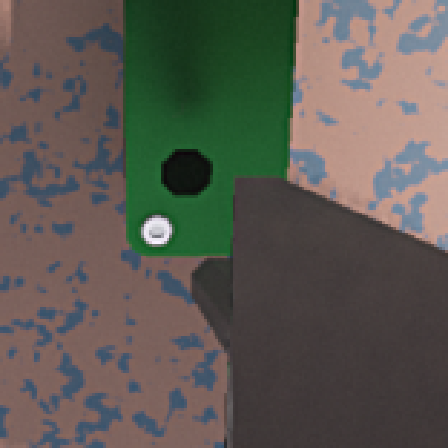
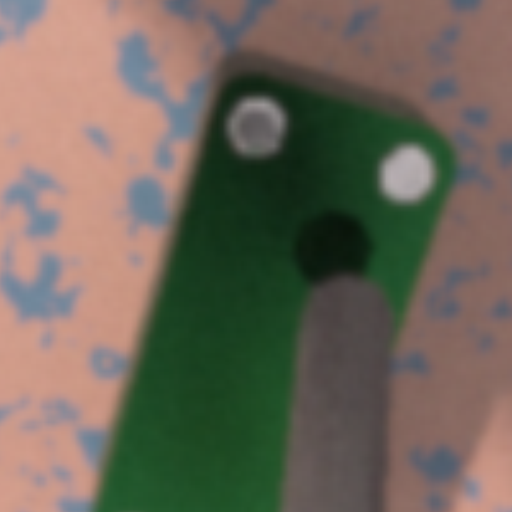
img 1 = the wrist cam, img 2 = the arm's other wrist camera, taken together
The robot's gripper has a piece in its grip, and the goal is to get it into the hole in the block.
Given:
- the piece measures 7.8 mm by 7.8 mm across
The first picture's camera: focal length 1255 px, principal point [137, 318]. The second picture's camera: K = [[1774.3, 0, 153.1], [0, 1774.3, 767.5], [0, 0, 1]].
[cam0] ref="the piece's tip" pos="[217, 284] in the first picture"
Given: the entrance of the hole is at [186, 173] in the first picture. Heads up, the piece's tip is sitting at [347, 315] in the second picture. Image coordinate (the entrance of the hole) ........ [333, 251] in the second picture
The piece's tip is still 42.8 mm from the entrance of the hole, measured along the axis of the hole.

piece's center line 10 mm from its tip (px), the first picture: [223, 290]
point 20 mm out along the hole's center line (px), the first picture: [193, 216]
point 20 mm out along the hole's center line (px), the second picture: [346, 286]
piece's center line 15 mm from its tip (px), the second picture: [341, 409]
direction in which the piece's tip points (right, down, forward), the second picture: [0.11, -0.71, 0.69]
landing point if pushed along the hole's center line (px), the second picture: [318, 234]
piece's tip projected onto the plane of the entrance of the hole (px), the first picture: [198, 180]

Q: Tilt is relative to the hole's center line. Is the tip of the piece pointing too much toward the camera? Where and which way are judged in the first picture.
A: No

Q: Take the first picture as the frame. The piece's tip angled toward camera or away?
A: away

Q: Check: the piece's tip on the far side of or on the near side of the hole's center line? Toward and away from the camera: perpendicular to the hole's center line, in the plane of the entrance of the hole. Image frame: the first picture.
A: far side

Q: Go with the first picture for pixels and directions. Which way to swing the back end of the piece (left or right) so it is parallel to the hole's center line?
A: left

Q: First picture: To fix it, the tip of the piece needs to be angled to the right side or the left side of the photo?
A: It needs to be angled to the right side.
